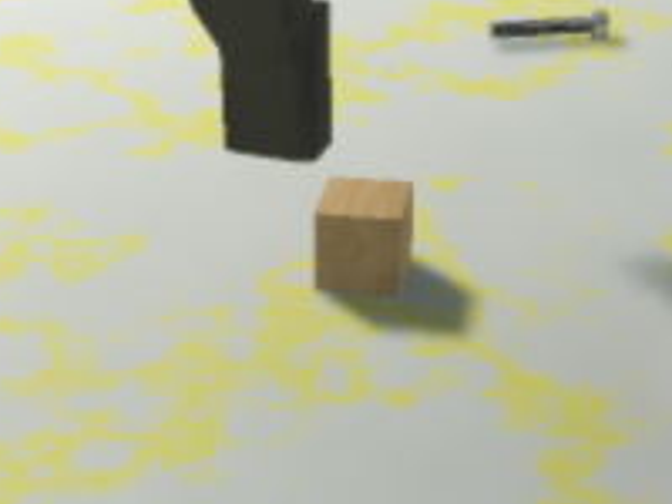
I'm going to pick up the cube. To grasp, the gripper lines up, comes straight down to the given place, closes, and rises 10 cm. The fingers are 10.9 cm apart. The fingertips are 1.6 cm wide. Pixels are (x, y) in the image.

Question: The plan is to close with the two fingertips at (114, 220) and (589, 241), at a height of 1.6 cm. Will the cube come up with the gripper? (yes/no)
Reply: yes
